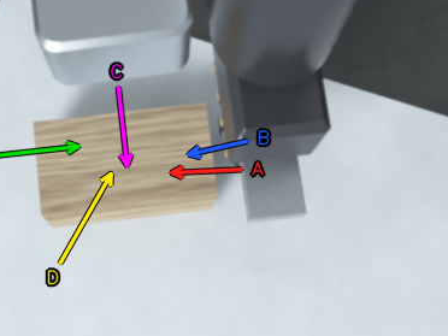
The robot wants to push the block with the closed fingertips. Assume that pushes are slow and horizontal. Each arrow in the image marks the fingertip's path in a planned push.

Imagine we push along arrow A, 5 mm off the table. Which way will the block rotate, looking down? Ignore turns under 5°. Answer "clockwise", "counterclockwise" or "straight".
straight
